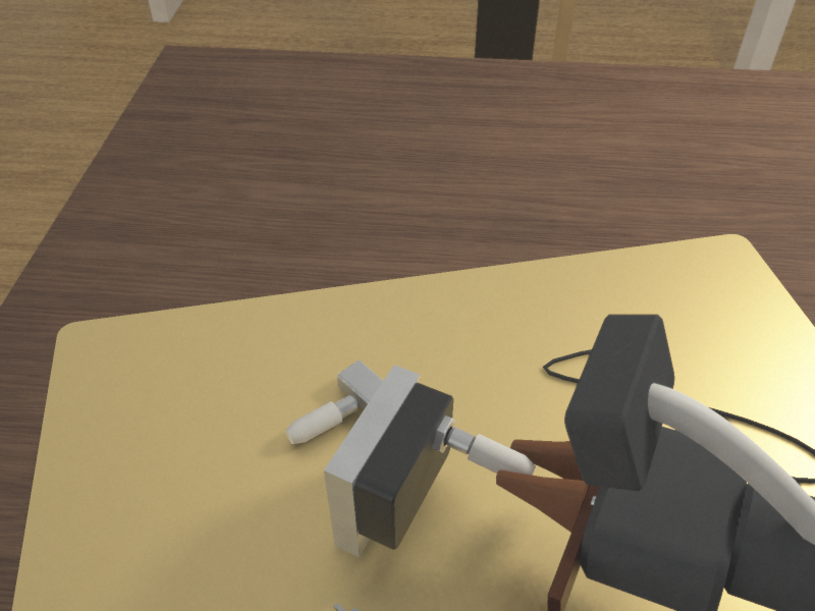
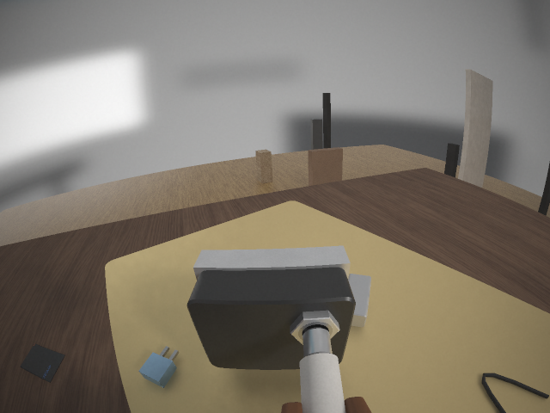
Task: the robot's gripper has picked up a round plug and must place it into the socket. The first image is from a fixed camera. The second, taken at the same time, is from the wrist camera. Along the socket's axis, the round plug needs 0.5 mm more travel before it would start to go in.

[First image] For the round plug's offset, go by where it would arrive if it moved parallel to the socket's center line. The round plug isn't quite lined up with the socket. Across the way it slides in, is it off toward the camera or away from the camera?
toward

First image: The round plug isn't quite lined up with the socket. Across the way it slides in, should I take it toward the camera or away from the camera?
away

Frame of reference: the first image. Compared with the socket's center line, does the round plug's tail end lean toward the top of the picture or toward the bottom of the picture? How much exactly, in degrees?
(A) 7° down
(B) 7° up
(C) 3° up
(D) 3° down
D

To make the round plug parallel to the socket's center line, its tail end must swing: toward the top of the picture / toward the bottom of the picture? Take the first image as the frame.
Up

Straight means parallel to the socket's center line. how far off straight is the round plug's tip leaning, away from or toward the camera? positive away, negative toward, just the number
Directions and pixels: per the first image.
-5°

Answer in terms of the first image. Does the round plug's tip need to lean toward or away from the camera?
It needs to lean away from the camera.

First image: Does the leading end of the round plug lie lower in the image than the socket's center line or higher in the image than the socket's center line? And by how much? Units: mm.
Higher, 0.5 mm

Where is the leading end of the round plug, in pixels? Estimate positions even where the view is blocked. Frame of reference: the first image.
[449, 435]

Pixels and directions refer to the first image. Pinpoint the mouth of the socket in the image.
[448, 435]

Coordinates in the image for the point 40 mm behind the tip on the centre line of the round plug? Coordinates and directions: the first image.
[519, 468]

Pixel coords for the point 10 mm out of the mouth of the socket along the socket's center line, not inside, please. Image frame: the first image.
[465, 443]

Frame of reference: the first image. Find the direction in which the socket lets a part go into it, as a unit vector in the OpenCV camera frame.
[-0.89, -0.32, 0.31]

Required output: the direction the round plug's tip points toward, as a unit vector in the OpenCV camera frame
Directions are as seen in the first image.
[-0.89, -0.39, 0.24]

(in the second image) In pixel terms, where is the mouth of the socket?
[315, 332]

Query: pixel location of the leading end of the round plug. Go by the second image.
[315, 332]

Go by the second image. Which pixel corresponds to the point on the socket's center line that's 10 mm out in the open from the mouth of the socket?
[317, 351]

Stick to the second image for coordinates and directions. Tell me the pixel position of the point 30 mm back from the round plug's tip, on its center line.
[322, 399]

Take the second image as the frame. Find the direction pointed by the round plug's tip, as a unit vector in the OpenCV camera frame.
[0.01, -0.48, 0.88]

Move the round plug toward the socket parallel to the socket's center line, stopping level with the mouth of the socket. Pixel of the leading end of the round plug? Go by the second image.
[315, 331]

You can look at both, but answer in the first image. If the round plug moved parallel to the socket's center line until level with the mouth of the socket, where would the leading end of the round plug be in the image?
[448, 434]

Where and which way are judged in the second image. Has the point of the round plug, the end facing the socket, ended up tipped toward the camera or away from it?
Toward the camera
